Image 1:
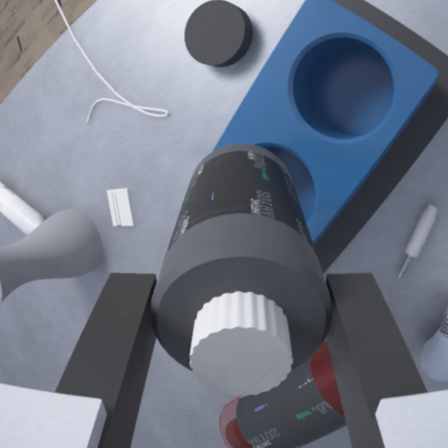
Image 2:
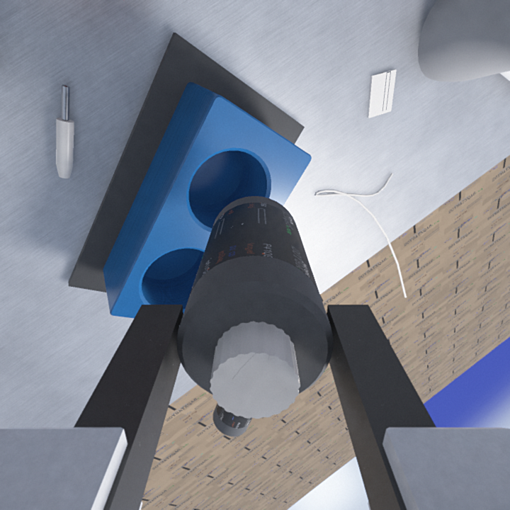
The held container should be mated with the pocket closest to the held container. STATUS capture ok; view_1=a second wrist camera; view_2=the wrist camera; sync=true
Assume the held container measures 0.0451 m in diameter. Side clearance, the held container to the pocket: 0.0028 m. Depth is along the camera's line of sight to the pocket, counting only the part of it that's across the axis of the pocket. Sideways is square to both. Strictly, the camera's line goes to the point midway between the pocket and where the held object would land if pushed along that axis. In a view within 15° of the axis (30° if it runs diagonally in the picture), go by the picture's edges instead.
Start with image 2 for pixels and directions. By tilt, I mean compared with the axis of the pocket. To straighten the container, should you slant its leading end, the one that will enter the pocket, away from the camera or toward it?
toward
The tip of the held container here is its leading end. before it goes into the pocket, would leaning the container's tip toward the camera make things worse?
no
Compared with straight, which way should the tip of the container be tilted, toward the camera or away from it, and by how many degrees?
Toward the camera, 23.9°
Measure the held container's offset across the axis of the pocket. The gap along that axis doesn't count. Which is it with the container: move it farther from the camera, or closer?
Move it closer to the camera, 5.2 mm.
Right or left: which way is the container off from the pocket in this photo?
It's off to the left.
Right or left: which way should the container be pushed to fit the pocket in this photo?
It should be pushed to the right.
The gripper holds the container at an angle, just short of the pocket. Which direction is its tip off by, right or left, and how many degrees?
Right, 13.8 degrees
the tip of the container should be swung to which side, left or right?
left
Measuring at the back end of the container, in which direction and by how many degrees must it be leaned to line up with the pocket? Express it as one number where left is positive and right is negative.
-13.8°
